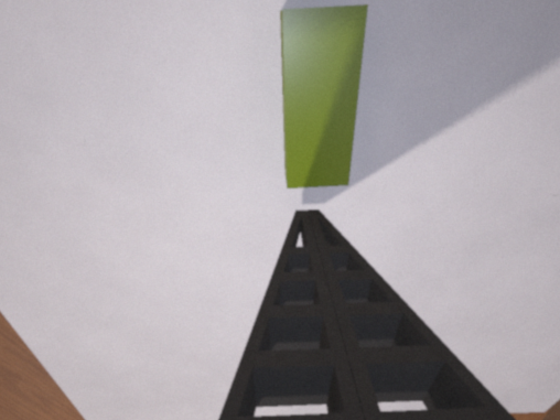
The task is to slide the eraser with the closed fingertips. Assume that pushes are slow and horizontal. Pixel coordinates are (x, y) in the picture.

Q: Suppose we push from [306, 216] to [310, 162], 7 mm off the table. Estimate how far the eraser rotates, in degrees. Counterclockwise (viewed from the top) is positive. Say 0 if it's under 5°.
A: 0
